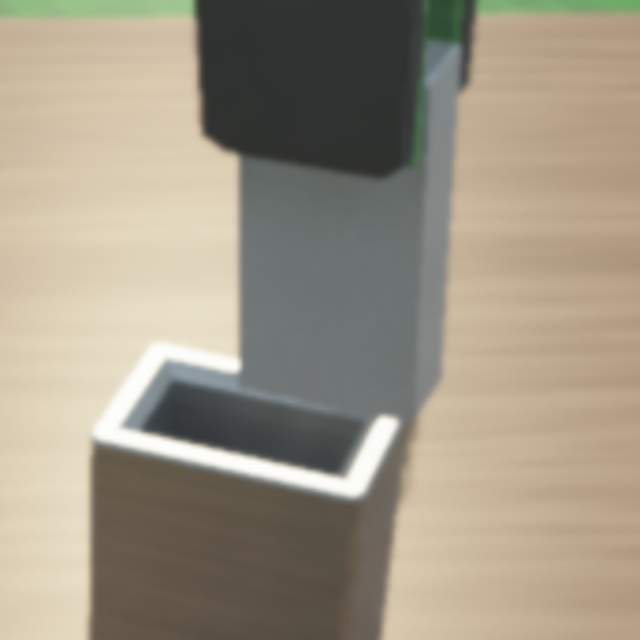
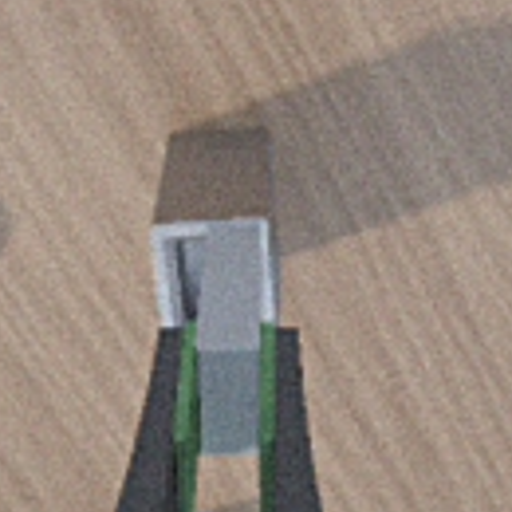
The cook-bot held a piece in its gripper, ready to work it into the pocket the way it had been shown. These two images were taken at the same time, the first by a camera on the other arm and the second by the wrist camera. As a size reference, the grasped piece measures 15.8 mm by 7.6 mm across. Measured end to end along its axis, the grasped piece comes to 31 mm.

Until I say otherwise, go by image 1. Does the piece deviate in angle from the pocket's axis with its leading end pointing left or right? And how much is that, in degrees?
right, 3.3 deg
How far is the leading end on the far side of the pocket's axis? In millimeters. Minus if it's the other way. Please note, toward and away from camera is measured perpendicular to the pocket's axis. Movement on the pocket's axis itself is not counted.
-5.8
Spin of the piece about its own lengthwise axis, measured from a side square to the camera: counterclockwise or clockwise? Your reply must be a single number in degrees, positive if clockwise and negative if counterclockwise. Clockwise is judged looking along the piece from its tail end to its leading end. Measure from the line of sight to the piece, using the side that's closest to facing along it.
19.5
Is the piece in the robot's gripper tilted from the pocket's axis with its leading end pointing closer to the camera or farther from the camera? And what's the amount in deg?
closer, 1.2 deg
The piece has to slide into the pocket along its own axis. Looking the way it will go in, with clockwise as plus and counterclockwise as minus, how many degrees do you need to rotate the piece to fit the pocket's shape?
-4.2°
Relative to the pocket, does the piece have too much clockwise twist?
Yes.
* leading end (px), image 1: x=340, y=387
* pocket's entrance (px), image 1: x=252, y=416
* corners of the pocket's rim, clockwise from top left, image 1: x=173, y=365, x=368, y=408, x=336, y=469, x=134, y=424
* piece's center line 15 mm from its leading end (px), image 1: x=344, y=230
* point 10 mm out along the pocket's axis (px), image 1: x=258, y=320
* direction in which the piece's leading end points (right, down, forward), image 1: [0.02, 0.77, 0.64]
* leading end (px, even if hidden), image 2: x=235, y=270
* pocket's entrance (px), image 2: x=216, y=301
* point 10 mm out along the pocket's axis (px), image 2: x=213, y=335
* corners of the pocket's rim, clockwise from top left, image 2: x=173, y=245, x=246, y=240, x=257, y=354, x=186, y=359
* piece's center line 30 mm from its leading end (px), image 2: x=228, y=399
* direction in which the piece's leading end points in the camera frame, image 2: [0.00, -0.44, 0.90]
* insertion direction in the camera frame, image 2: [0.00, -0.38, 0.92]
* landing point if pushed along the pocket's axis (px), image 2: x=236, y=246
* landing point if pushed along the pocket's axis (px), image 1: x=333, y=459
